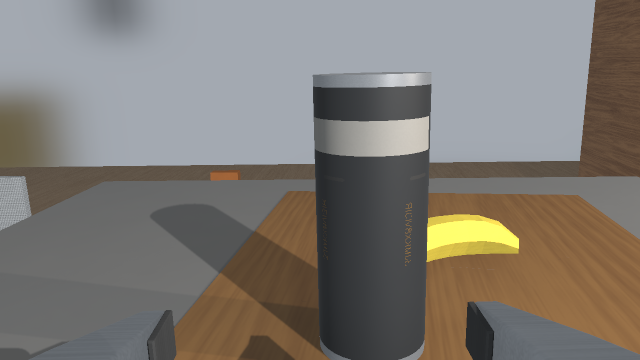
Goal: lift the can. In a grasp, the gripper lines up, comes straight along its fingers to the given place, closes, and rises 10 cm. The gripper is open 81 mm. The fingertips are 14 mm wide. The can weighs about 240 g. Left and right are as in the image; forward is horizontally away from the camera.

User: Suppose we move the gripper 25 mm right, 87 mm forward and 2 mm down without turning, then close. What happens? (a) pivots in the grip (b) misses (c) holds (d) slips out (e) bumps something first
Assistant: d

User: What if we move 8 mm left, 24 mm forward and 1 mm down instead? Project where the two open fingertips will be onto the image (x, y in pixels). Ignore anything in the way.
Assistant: [171, 297] and [419, 290]
